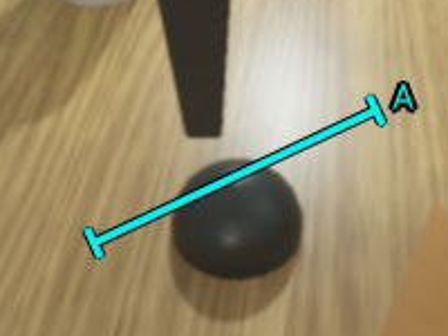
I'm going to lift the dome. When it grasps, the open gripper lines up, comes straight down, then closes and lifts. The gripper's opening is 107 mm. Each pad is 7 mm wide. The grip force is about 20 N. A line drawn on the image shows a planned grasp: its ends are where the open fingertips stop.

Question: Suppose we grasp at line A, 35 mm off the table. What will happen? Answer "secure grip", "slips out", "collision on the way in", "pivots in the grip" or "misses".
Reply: misses
